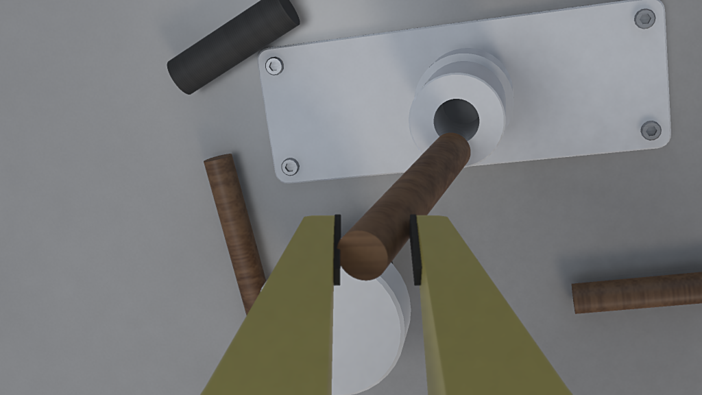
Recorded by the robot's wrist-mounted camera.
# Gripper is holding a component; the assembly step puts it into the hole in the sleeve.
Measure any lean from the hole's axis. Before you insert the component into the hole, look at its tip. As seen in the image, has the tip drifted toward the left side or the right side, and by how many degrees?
The right side, 10 degrees
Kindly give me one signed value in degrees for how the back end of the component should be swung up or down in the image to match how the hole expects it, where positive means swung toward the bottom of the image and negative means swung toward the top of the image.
-5°
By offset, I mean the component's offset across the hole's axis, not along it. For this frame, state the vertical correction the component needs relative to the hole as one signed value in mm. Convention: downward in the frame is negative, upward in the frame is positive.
+7 mm
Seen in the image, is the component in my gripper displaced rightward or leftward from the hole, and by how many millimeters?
Leftward, 1 mm
